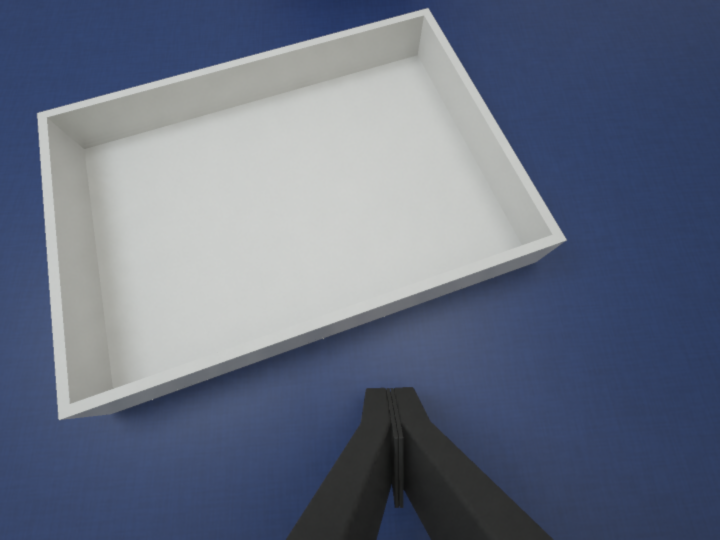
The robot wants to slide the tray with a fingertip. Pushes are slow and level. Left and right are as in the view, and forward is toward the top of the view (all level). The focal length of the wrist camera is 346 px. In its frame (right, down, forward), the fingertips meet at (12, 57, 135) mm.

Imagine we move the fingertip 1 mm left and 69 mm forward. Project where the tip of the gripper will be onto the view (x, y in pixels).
(382, 252)

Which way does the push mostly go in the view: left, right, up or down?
up

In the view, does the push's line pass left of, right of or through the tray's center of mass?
Right of it

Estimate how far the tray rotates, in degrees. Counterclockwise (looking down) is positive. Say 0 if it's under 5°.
14
